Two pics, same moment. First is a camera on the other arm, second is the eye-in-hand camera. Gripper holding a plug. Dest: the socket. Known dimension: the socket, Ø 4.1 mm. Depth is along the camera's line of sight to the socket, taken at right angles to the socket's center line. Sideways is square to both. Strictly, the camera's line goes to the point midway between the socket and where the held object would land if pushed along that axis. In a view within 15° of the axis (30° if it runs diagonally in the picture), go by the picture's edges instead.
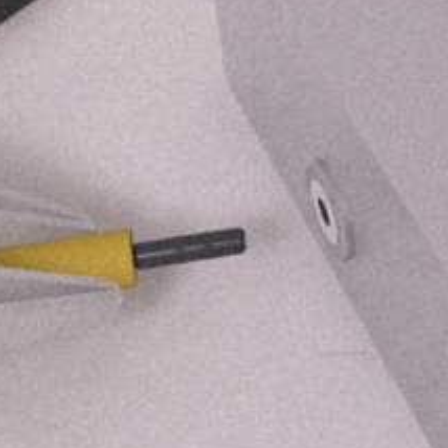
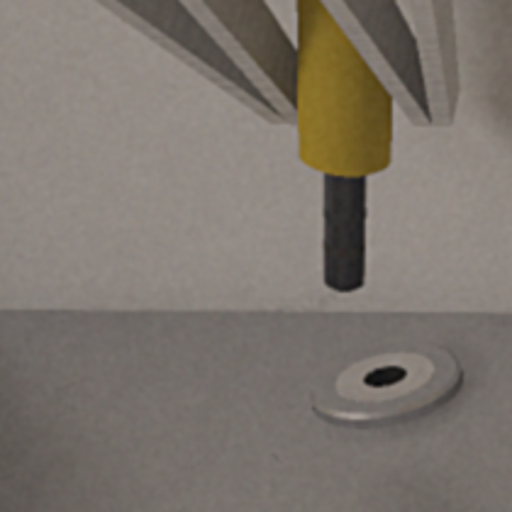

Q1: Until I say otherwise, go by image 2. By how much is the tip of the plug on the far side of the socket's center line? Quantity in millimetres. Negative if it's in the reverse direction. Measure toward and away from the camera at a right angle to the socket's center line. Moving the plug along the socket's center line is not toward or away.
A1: -0.5
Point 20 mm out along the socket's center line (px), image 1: (176,264)

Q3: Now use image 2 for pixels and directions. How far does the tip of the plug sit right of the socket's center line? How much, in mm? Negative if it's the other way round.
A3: -1.3

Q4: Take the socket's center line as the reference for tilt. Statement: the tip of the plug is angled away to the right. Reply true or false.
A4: false

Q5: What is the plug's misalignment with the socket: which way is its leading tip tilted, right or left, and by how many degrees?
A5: Left, 13 degrees
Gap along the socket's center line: 11.1 mm
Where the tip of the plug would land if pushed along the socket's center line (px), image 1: (326,211)
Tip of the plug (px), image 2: (344,285)
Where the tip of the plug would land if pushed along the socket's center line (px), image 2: (372,382)
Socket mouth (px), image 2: (385,376)

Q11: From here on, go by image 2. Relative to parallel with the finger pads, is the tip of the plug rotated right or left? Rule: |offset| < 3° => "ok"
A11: Left
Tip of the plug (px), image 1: (245,239)
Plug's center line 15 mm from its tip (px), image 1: (125,258)
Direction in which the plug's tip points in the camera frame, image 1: [0.97, -0.12, 0.22]
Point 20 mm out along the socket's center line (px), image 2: (334,196)
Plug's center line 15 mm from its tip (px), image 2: (345,146)
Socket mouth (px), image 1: (324,212)
